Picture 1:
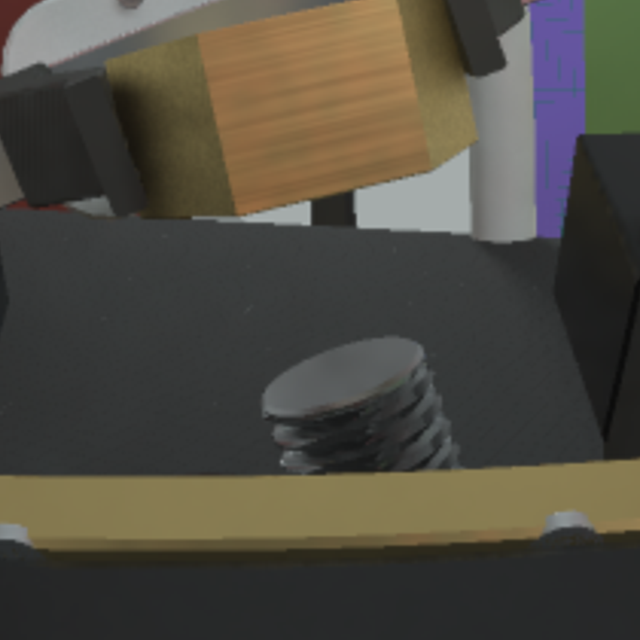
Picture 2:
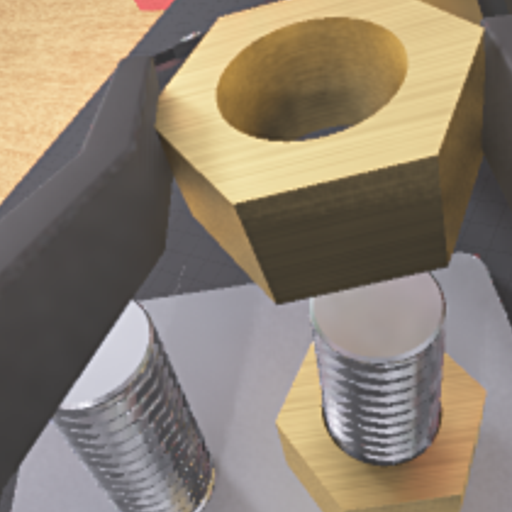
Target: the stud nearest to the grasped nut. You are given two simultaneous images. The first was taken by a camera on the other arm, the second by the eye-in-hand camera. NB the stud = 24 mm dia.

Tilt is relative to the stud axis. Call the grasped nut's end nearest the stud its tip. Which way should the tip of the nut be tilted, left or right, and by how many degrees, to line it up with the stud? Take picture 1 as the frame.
Right, 6 degrees

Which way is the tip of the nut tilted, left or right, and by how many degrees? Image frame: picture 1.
Left, 6 degrees

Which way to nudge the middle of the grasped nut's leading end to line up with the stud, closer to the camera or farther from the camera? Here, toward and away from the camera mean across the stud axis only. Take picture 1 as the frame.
farther

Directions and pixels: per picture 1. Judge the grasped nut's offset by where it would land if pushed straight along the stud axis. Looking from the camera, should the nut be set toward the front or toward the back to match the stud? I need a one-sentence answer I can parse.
It should be set toward the back.

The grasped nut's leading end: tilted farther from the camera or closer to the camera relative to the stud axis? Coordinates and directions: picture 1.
closer

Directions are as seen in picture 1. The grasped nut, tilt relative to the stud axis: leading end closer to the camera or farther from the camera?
closer

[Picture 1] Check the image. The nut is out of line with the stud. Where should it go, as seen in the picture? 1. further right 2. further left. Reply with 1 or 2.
2

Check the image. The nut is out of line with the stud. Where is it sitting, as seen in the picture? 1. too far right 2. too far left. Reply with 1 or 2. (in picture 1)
1

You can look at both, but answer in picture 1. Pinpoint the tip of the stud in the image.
(339, 371)

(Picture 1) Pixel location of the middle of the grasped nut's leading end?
(312, 180)

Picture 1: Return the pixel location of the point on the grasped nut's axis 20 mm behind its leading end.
(279, 25)

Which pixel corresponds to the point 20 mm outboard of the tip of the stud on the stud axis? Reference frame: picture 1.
(291, 233)

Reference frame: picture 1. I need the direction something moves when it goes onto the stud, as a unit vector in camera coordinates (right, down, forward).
[0.31, 0.94, 0.17]

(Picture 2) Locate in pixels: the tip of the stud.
(376, 300)

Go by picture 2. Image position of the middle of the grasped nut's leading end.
(336, 182)

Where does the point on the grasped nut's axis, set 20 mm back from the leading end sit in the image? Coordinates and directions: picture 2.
(309, 76)

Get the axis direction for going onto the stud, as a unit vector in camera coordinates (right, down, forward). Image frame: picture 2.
[0.13, 0.73, 0.67]

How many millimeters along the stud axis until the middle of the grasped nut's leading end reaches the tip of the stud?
26.1 mm

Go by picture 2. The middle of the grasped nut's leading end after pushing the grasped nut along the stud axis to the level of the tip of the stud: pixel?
(346, 289)

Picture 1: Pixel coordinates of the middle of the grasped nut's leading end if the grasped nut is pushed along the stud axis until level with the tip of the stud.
(376, 366)
